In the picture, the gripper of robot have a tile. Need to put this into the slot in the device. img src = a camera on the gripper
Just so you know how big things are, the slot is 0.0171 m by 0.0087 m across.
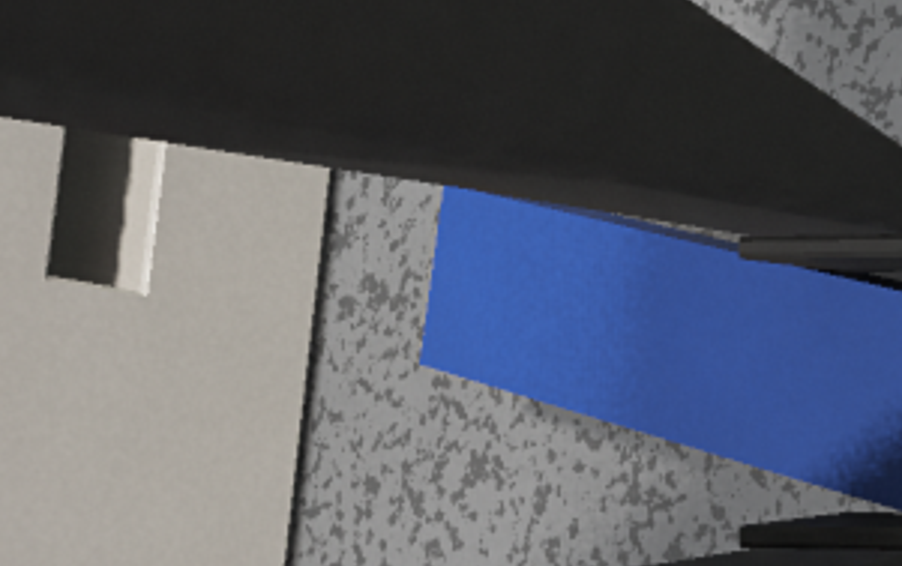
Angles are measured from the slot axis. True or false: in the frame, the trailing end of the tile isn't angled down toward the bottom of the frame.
False

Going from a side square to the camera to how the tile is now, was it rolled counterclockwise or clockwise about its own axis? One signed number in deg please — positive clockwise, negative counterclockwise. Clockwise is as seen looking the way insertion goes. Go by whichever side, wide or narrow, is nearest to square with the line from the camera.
-10

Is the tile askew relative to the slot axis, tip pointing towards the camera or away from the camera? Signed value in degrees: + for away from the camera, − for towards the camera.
3

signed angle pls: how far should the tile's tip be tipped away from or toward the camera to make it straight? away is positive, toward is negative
-3°

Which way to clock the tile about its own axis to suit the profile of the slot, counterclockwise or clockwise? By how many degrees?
clockwise, 7°

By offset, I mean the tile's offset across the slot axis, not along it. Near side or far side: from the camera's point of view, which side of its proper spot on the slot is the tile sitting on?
Far side

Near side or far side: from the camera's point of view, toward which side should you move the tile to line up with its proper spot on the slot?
Near side
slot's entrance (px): [108, 191]
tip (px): [465, 276]
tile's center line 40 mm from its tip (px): [805, 367]
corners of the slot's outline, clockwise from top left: [74, 88], [164, 111], [142, 291], [50, 275]
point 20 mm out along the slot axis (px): [247, 181]
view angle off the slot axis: 32°

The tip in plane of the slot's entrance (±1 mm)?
no
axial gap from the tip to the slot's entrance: 38.6 mm
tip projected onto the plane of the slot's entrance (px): [185, 285]
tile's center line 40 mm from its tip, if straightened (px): [823, 263]
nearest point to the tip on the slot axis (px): [390, 171]
